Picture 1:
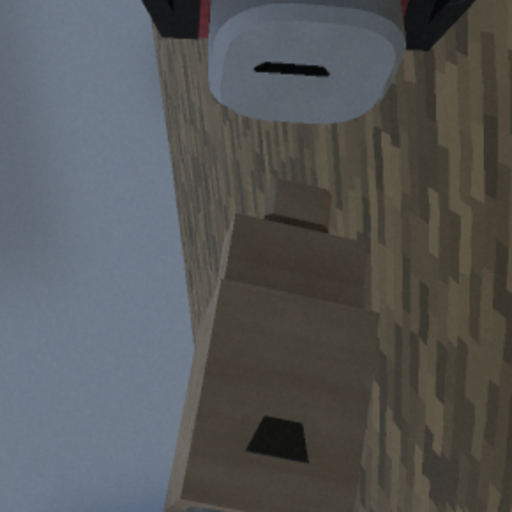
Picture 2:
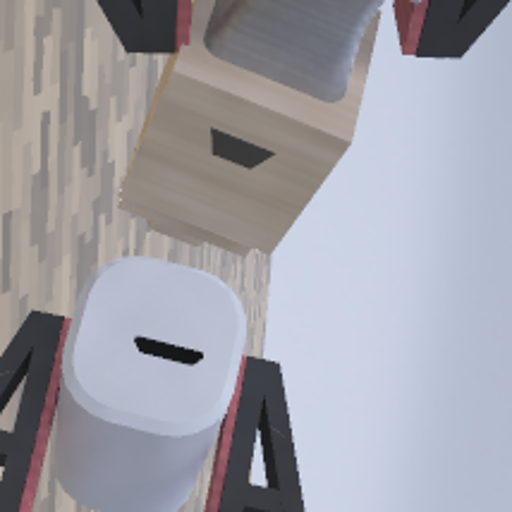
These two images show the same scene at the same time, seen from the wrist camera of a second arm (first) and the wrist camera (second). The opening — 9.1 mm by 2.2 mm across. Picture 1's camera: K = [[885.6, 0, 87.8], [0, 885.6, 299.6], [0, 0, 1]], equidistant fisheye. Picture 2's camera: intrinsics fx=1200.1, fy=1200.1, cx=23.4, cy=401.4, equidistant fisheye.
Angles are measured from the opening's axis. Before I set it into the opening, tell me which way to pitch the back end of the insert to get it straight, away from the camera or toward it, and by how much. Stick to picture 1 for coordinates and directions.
Away from the camera by 2°
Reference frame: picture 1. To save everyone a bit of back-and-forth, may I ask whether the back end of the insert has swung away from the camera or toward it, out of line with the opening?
Toward
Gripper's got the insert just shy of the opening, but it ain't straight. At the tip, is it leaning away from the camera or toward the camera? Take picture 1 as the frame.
Away
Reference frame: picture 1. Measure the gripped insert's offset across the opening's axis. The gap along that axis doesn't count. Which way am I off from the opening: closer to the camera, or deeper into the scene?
Deeper into the scene.
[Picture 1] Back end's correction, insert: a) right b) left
a
